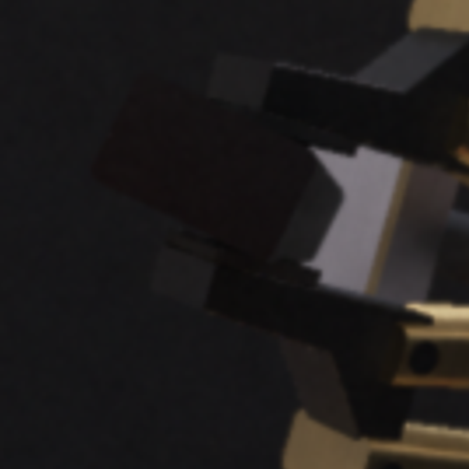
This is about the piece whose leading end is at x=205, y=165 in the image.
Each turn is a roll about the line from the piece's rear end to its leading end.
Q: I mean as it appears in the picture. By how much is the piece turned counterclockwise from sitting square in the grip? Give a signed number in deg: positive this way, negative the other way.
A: -10
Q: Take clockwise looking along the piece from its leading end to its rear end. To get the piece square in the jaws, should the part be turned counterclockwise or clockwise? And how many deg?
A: 10° counterclockwise
